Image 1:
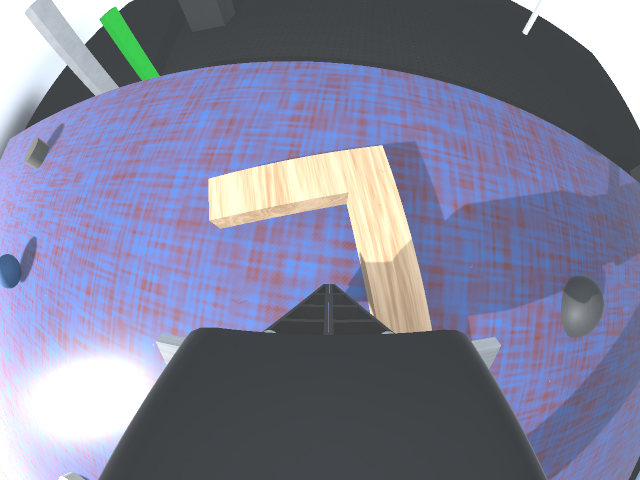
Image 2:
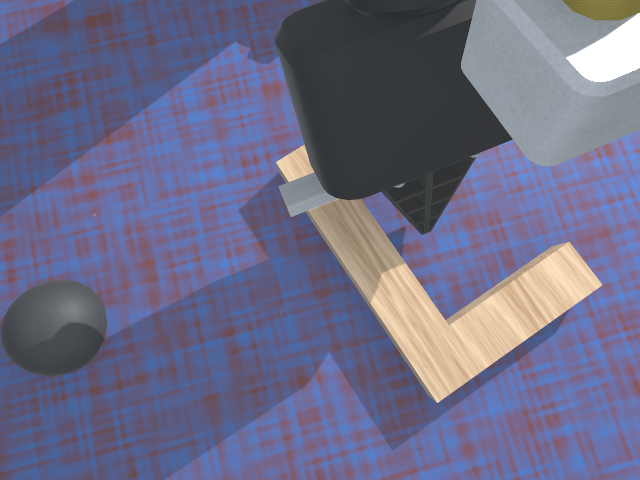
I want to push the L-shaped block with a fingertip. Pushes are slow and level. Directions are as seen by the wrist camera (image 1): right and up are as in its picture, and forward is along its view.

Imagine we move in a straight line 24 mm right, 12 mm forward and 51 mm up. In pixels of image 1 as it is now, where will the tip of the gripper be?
(372, 198)

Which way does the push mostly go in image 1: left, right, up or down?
up

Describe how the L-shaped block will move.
It slides along with almost no turn.
